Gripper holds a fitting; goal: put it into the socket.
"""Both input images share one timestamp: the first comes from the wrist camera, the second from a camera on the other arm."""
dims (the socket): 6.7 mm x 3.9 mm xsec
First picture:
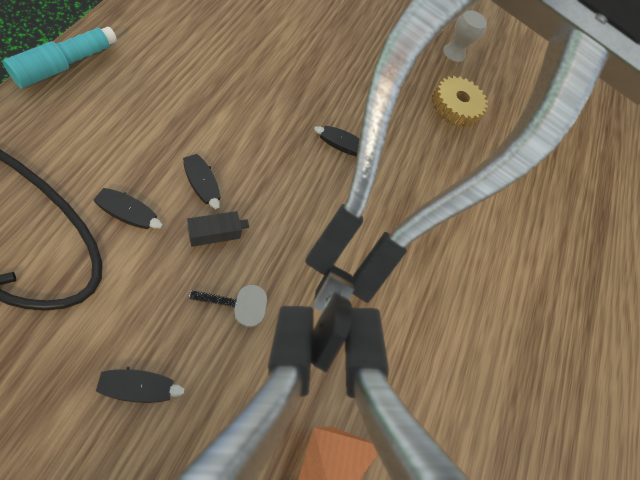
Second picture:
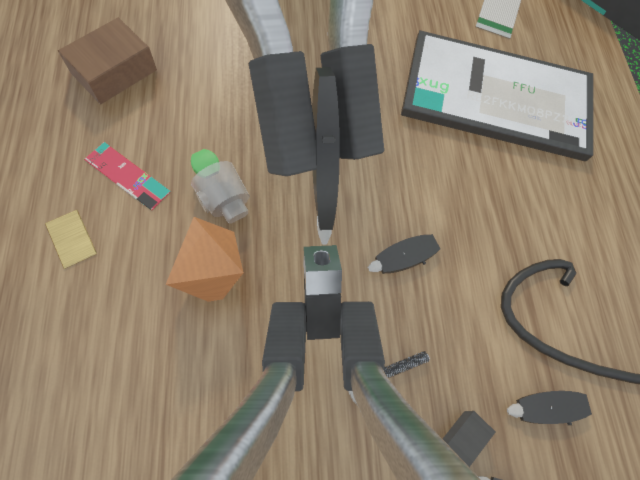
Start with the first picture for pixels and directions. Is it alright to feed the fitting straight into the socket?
No. Move the fitting 0.1 cm right. Then slide it straight in.
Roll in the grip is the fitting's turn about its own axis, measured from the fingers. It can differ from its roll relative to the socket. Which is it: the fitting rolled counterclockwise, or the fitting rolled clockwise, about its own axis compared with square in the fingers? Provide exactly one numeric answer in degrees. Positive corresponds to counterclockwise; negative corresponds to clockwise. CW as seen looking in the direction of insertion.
-27
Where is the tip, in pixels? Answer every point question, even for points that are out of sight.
(331, 302)
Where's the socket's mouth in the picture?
(333, 298)
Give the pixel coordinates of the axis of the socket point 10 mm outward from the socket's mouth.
(333, 307)
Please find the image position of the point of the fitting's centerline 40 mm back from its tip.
(330, 349)
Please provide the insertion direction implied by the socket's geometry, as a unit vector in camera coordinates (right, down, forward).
[0.03, -0.14, 0.99]
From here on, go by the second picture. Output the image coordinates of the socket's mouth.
(321, 257)
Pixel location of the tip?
(324, 241)
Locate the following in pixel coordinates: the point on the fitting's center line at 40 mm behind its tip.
(324, 80)
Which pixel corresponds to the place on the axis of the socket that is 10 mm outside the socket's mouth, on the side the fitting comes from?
(322, 224)
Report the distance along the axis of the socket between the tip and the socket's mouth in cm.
0.5 cm
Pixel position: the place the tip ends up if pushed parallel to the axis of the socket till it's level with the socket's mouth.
(324, 256)
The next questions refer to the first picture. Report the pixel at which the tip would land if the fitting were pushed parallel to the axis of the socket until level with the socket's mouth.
(331, 298)
